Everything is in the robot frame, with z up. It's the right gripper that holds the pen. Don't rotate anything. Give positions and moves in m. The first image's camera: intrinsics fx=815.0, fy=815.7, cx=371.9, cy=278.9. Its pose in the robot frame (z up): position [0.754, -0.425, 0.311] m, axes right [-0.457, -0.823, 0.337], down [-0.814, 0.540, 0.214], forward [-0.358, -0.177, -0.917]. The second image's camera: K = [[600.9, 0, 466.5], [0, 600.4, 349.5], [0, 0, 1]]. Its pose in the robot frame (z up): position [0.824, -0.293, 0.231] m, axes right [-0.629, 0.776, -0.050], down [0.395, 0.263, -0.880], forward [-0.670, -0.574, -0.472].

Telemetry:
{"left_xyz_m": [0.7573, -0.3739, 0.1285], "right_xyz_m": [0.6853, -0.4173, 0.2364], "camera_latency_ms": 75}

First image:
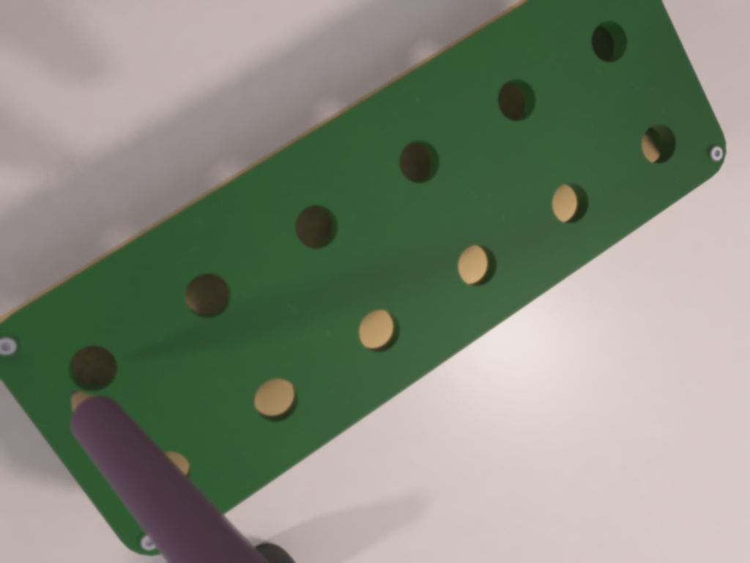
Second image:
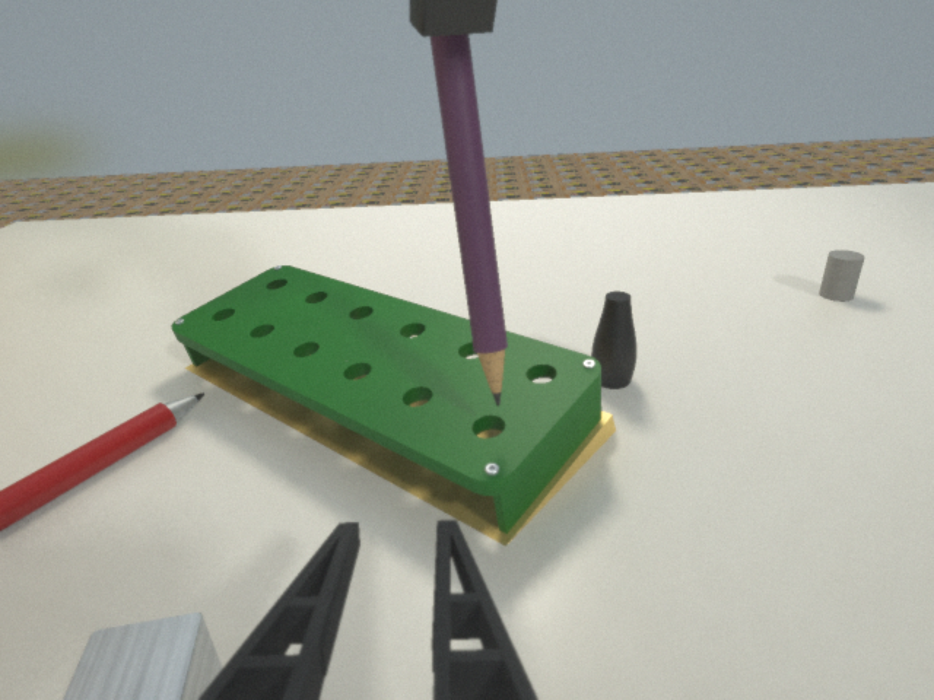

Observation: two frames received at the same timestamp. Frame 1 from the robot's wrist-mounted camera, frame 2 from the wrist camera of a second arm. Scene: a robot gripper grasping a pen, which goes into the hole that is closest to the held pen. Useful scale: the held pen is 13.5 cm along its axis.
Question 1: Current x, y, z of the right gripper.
[0.6853, -0.4173, 0.2364]

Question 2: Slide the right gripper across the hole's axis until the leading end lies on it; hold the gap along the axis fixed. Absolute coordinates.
[0.6861, -0.4221, 0.2363]

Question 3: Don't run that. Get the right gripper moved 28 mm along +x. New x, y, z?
[0.7133, -0.4173, 0.2364]
